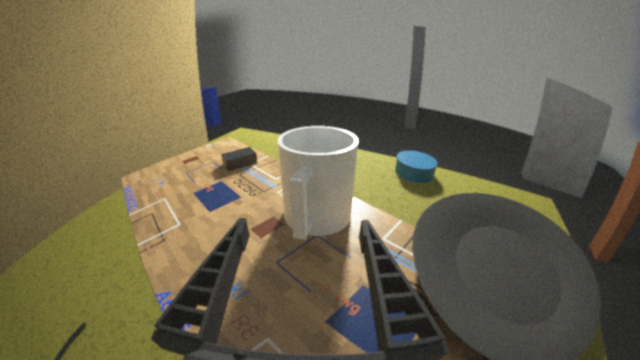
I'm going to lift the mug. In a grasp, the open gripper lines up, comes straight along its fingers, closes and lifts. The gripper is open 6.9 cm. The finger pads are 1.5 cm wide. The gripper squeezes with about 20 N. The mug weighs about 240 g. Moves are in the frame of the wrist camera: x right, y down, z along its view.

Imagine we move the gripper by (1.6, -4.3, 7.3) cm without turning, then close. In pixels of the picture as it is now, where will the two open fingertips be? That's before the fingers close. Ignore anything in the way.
(287, 164) and (363, 165)

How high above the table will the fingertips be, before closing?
8.3 cm

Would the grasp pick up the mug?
Yes
